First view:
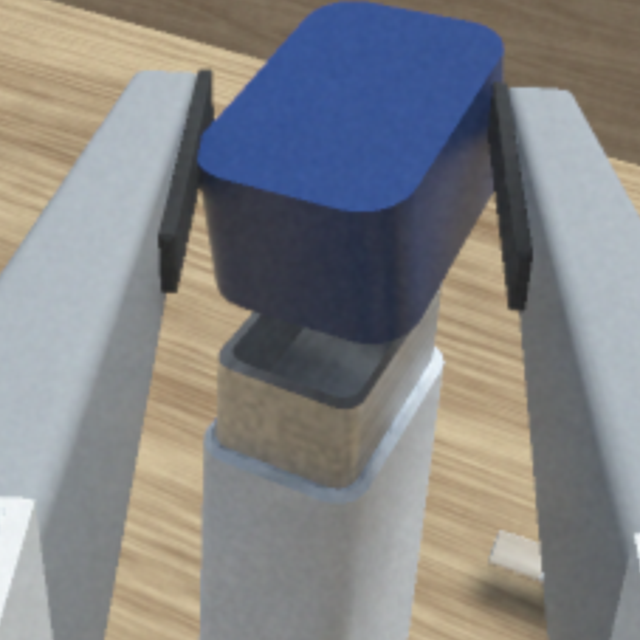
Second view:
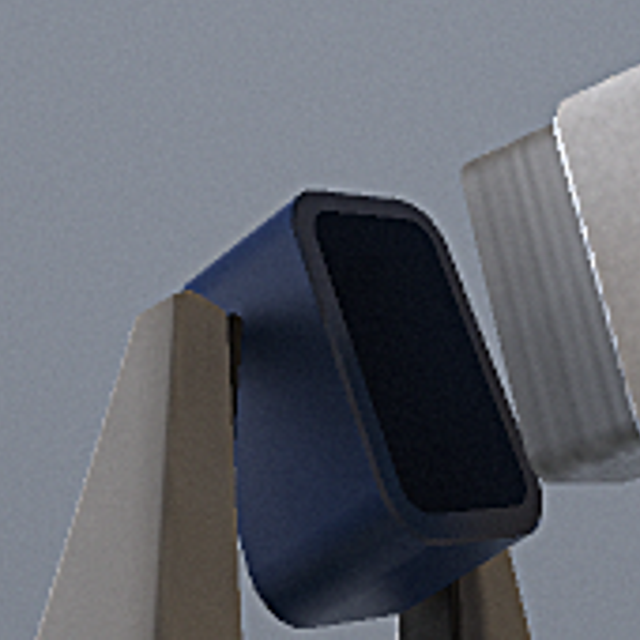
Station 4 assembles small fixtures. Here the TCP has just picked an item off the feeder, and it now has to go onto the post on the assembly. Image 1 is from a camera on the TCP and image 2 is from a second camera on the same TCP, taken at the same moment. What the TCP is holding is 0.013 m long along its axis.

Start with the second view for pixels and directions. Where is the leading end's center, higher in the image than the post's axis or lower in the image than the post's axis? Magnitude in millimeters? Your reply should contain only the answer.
Higher, 0.9 mm

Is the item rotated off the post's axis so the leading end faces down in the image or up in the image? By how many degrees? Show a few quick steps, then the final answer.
Leading end at (418, 354)
10 mm back along its center line: (324, 420)
If it were straight, that would be at (312, 396)
The difference has a component of 26.7 px down in the image
At about 14.82 px/mm, that's 26.7 / 14.82 = 1.8 mm
Its tail end leans asin(1.8 / 10) = 10° that way, so its leading end points up in the image
So: Up, 10 degrees

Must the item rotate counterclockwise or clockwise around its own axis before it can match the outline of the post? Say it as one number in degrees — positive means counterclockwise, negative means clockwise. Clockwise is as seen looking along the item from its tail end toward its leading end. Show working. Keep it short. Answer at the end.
Across its leading end, its midline runs from (359, 192) to (486, 539)
Matched to the post, that would run from (361, 192) to (484, 539)
So it's rolled about 1° clockwise
So: 1

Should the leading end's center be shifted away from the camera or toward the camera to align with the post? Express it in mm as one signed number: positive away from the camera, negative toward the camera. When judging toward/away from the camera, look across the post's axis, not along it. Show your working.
The second view: leading end at (418, 354), post at (546, 318)
The first view: leading end at (364, 223), post at (335, 316)
Let g be the gap along the axis, d the offset away from the second view's camera, and s the offset downward in the second view
s ≈ -0.9 mm
In the second view it looks 9.2 mm out along the axis: 0.87 g - 0.5 d = 9.2
In the first view it looks 7.6 mm out along the axis: 0.79 g + 0.36 d - 0.49 s = 7.6
Solving: g = 9.7 mm, d = -1.5 mm
So: 1.5

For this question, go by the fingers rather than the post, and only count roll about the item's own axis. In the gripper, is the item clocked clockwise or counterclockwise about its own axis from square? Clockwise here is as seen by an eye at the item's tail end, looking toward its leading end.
Clockwise
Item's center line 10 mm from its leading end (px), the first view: (357, 125)
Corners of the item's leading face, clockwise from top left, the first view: (336, 115), (515, 157), (400, 359), (196, 297)
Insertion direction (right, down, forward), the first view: [-0.05, 0.88, 0.46]
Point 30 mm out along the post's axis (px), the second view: (228, 443)
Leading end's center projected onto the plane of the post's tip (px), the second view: (530, 309)
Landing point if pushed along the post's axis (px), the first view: (355, 319)

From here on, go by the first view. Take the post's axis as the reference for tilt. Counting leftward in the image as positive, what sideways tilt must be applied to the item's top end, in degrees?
-7°

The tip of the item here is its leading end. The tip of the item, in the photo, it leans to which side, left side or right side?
right
